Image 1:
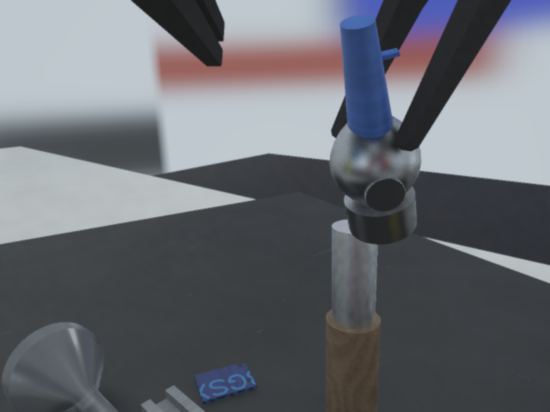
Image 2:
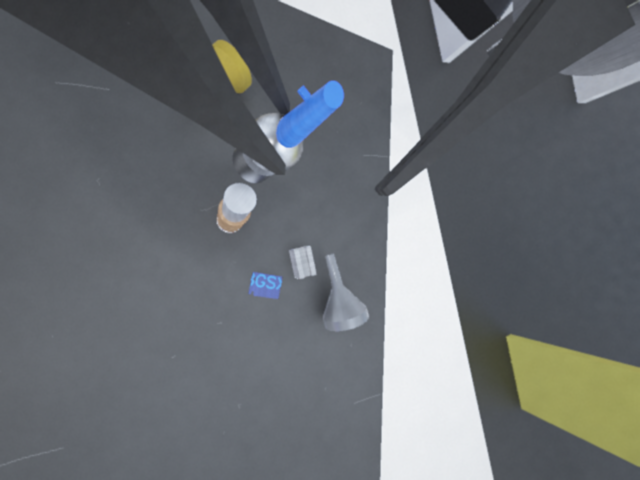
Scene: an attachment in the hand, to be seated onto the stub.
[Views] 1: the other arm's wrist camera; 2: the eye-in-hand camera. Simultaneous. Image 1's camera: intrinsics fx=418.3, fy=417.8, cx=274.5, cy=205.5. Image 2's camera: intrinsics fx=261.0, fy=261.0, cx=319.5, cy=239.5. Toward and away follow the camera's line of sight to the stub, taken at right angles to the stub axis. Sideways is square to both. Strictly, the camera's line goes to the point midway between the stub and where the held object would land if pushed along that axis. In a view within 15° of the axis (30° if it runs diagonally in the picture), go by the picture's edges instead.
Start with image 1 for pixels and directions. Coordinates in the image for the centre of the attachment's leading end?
[382, 223]

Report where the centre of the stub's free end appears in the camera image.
[354, 226]

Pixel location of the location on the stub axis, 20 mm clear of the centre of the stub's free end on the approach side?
[355, 181]

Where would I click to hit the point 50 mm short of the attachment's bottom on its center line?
[367, 100]

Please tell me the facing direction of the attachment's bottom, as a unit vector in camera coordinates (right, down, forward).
[0.24, 0.81, 0.54]

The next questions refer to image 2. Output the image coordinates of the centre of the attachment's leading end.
[251, 164]

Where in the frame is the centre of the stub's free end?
[240, 198]

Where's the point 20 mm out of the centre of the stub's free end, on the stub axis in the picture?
[244, 191]

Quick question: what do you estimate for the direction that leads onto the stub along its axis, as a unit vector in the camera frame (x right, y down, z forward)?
[-0.38, 0.06, 0.92]

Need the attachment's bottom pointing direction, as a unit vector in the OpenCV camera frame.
[-0.66, 0.19, 0.72]

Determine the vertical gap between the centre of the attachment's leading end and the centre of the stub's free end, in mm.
8 mm

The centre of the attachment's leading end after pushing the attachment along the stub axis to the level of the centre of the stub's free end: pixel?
[249, 168]

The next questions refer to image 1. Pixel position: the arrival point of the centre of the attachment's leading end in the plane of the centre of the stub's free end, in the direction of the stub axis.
[381, 242]

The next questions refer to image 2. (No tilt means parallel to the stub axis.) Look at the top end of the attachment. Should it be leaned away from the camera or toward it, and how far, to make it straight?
Toward the camera, 15 degrees

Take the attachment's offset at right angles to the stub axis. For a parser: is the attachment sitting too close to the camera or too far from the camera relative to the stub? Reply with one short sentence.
It is too far from the camera.

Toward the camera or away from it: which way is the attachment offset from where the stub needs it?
Away
